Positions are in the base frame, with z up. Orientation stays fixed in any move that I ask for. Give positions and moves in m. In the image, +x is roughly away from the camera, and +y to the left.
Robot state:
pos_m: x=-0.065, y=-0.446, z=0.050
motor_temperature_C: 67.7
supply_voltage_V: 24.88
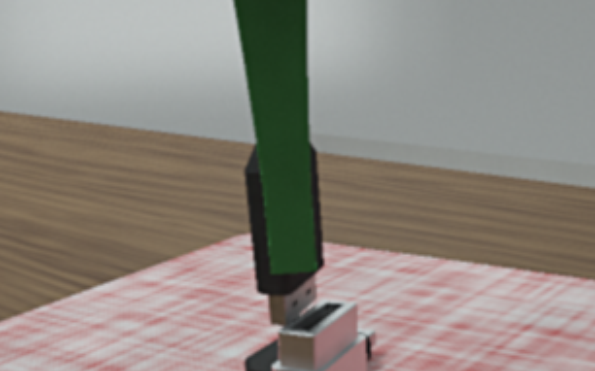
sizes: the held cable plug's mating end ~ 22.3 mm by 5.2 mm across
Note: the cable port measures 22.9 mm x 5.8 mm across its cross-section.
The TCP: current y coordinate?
-0.446 m

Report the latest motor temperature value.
67.7 C
